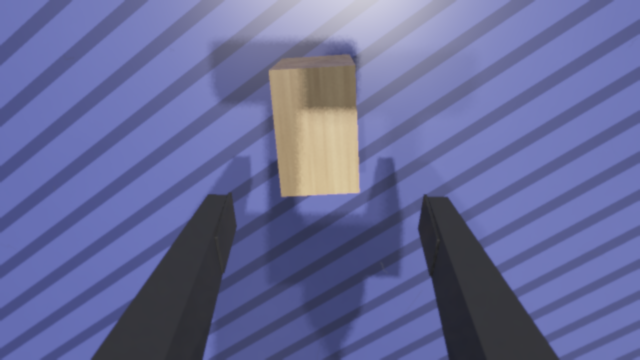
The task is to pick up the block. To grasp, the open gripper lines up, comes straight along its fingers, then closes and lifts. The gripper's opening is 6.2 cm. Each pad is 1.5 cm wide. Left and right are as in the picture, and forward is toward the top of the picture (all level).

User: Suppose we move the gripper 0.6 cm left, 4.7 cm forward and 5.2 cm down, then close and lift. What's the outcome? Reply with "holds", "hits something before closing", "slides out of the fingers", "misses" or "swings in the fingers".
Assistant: holds

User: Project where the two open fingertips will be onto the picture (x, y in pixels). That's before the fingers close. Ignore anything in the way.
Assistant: [237, 52] and [388, 53]

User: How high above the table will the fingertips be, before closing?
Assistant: 2.3 cm
